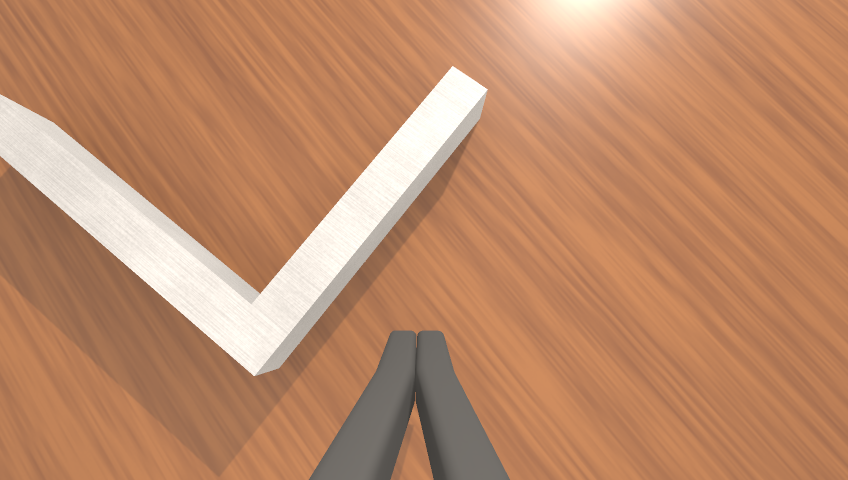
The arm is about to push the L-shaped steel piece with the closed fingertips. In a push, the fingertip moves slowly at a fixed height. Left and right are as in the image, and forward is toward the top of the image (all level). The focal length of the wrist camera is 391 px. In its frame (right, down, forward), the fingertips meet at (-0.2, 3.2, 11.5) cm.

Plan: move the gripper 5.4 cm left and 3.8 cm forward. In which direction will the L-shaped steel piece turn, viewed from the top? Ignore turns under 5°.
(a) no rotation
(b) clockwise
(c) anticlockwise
a
